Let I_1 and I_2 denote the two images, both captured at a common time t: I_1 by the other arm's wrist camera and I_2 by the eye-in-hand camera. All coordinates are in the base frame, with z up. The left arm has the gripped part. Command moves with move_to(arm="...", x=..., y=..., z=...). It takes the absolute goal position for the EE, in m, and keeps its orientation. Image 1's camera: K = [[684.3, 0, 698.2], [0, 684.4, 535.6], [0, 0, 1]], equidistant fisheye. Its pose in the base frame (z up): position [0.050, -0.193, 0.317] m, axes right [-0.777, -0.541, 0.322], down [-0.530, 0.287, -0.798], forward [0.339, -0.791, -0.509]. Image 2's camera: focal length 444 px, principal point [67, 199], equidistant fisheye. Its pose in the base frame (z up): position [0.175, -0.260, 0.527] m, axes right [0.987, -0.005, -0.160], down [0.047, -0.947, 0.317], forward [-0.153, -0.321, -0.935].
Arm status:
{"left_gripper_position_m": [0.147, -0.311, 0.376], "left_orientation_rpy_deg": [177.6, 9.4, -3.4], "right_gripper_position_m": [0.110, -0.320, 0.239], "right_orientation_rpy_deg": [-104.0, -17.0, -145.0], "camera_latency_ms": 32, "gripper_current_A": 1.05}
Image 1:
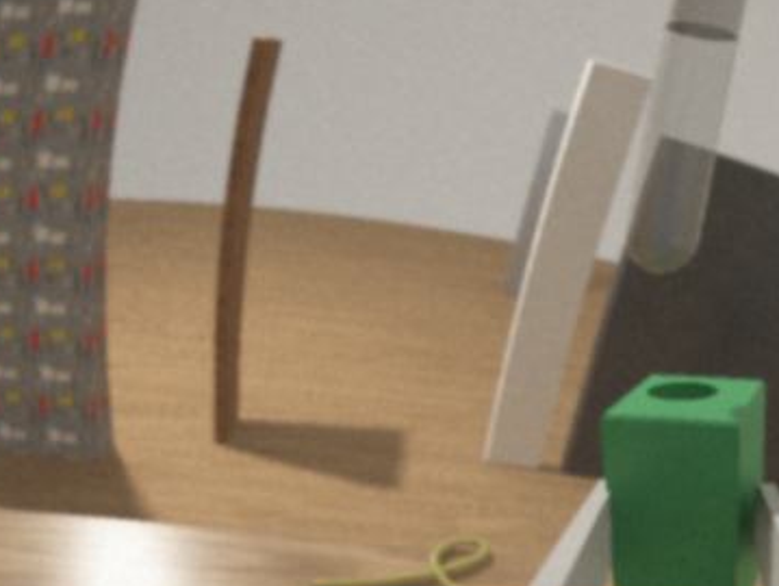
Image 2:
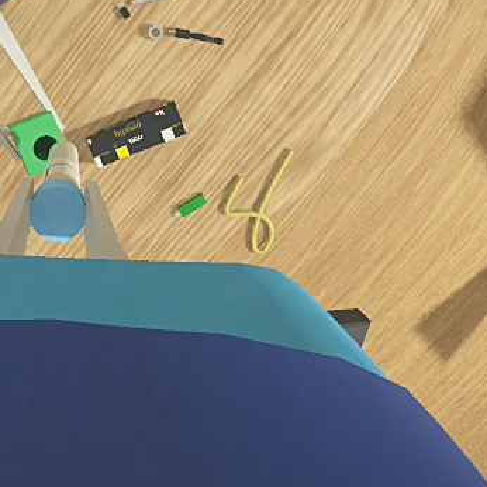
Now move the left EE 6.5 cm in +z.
move_to(arm="left", x=0.147, y=-0.311, z=0.441)

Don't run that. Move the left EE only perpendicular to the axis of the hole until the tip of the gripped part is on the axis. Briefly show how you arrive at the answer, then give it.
Now at [0.147, -0.311, 0.376]
Move by [-0.006, 0.000, 0.002]
x: 0.147 - 0.006 = 0.141
y: -0.311 + 0.000 = -0.311
z: 0.376 + 0.002 = 0.378
So: move_to(arm="left", x=0.141, y=-0.311, z=0.378)
